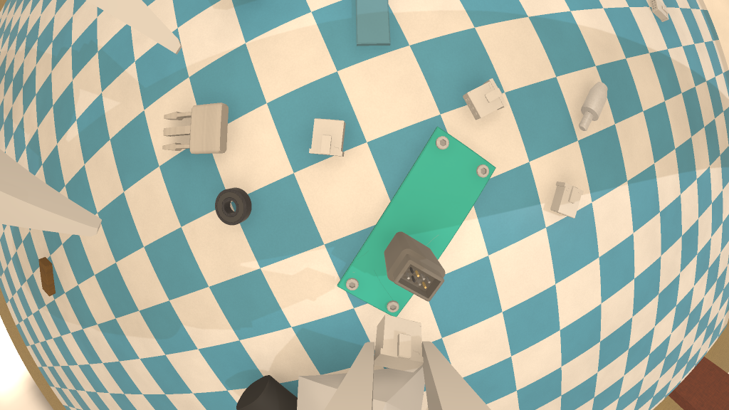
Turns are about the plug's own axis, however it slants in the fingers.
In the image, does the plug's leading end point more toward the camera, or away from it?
away

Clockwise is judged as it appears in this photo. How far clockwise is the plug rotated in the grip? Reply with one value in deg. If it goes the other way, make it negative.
20.3
